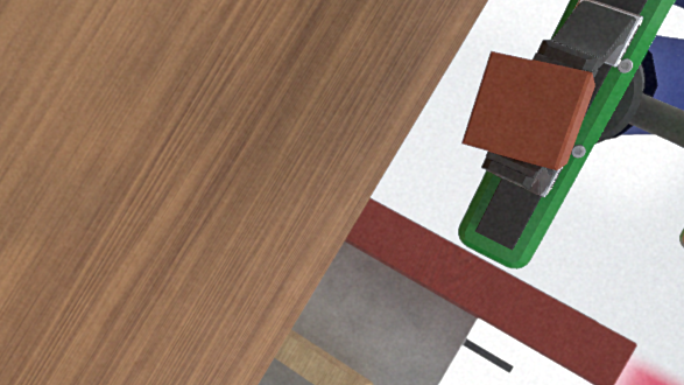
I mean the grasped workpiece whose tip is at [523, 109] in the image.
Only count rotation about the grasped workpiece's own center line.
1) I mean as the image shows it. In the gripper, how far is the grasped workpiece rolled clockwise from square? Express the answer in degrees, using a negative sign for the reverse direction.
-9

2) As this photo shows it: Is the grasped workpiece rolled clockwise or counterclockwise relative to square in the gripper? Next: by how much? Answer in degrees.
Counterclockwise, 9°

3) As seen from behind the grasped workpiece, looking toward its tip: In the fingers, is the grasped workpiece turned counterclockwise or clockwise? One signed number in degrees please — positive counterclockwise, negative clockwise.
-9
